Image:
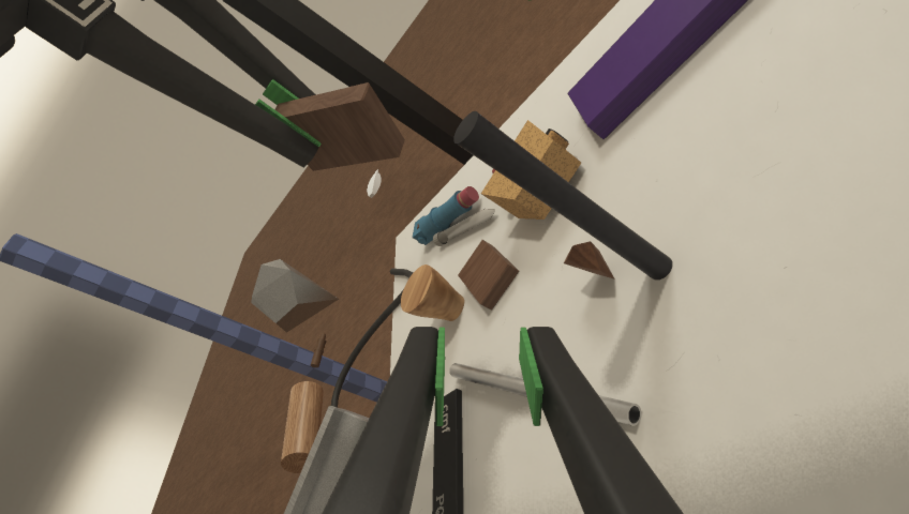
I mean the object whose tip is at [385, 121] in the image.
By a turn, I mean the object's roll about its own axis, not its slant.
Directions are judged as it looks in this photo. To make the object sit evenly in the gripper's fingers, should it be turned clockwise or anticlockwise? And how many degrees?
clockwise, 4.6°

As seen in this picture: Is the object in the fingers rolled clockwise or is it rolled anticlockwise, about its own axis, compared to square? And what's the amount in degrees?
anticlockwise, 4.6°

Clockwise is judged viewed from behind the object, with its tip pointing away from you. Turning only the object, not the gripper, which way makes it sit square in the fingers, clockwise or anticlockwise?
anticlockwise
